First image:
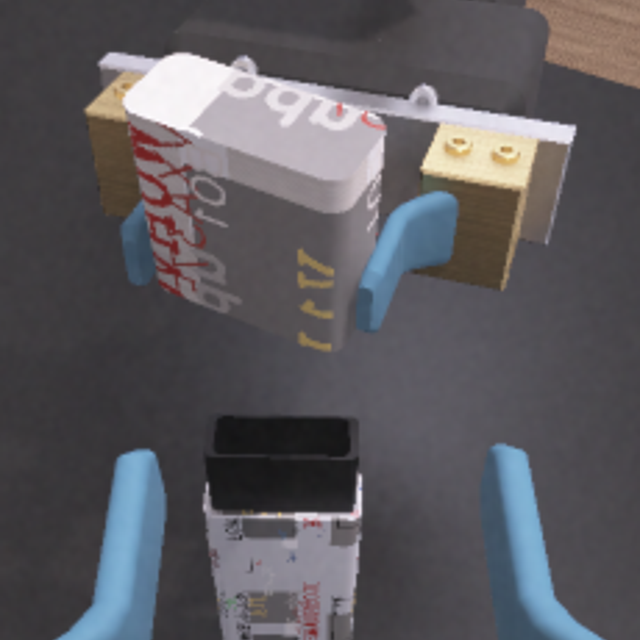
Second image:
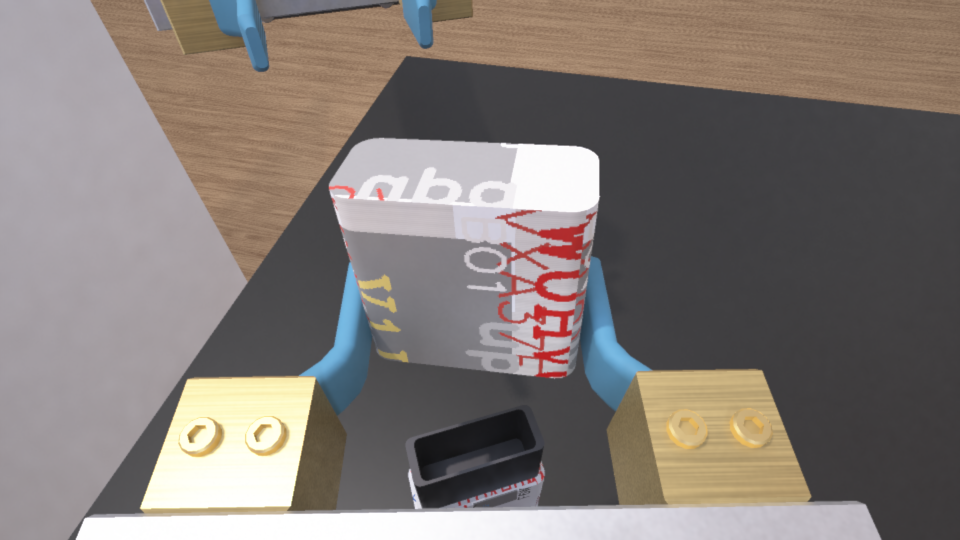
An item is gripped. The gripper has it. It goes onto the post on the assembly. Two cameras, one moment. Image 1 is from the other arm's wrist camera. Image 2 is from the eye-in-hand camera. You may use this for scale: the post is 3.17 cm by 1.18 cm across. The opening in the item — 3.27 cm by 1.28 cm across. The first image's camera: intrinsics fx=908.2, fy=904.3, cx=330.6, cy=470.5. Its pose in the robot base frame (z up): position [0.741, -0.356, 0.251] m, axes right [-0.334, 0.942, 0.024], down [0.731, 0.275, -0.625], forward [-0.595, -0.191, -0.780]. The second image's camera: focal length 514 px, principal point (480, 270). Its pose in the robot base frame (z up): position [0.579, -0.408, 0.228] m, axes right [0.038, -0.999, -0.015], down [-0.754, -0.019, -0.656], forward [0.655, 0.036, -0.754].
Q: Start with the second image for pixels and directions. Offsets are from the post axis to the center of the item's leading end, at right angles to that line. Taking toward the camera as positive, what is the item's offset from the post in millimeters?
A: -3.3 mm
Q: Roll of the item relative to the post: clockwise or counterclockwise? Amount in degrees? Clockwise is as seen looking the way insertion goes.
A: clockwise, 25.9°
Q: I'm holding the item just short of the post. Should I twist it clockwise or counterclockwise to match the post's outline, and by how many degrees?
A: Counterclockwise, 25.9 degrees.
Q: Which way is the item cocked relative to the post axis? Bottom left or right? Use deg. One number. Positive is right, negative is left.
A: 1.4
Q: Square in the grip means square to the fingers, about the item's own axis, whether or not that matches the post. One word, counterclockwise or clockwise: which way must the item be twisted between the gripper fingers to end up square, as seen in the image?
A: counterclockwise
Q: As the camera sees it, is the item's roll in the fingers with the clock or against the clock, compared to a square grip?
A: with the clock
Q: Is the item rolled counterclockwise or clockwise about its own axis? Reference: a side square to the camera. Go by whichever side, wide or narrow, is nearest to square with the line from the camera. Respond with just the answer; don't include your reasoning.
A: clockwise
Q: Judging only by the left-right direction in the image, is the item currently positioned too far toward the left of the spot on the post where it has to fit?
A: No
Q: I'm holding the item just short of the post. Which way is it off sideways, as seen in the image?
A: Right.
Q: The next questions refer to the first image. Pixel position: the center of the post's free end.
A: (282, 436)
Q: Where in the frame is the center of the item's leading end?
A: (263, 291)
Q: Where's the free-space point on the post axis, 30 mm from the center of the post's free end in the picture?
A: (279, 327)
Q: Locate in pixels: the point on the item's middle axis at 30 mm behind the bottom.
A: (255, 141)
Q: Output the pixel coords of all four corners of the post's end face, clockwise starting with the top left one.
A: (207, 413), (358, 416), (359, 459), (202, 456)
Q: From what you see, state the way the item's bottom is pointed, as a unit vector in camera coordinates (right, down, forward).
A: [-0.02, 0.54, 0.84]
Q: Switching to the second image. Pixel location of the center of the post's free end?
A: (474, 443)
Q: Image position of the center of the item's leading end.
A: (477, 335)
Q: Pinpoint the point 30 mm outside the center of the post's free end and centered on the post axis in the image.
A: (471, 381)
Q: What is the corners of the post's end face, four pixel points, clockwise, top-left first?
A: (404, 439), (529, 403), (546, 447), (414, 488)
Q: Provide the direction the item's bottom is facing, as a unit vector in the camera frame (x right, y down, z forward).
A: [0.04, 0.73, 0.69]
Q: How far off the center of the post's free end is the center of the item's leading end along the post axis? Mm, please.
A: 40.7 mm
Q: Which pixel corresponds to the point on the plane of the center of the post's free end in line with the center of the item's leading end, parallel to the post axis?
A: (480, 429)
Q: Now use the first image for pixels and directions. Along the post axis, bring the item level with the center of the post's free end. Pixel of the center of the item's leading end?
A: (270, 446)
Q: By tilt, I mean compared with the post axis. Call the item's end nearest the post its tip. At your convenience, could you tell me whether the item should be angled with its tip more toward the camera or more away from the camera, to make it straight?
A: Toward
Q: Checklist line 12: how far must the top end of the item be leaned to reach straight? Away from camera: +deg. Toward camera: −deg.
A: 5.9°
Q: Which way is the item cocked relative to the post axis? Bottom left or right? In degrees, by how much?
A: right, 0.5°
